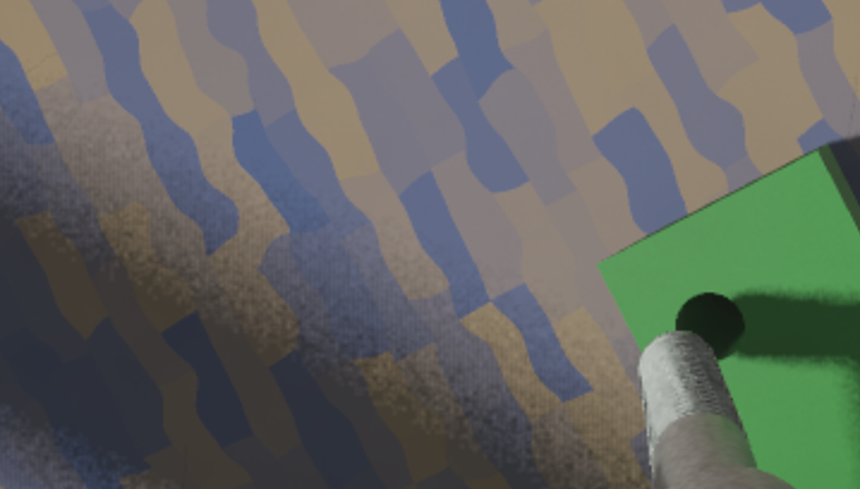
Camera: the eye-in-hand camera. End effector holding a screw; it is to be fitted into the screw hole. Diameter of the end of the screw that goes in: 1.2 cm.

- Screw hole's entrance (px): (709, 327)
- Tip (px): (677, 367)
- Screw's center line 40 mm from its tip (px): (702, 464)
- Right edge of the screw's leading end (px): (715, 366)
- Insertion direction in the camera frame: [0.11, -0.06, 0.99]
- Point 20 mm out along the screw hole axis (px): (692, 350)
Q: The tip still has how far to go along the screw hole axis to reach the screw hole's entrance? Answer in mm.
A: Unclear when looking along the axis: about 12 to 34 mm. A look from the side would help.
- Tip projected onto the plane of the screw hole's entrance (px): (704, 330)
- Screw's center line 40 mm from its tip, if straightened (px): (621, 444)
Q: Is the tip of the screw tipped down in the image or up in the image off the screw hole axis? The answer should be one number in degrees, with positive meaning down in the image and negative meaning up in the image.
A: -3
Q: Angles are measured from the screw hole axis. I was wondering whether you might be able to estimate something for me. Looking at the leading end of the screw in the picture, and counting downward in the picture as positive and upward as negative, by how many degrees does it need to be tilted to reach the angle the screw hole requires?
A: +3°
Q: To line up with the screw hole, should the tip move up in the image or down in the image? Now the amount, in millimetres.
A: Up, 0.6 mm
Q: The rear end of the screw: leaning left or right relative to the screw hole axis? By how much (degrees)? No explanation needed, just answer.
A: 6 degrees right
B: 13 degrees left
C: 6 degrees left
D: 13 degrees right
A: D
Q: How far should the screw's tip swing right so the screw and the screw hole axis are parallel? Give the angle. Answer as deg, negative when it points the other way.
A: 13
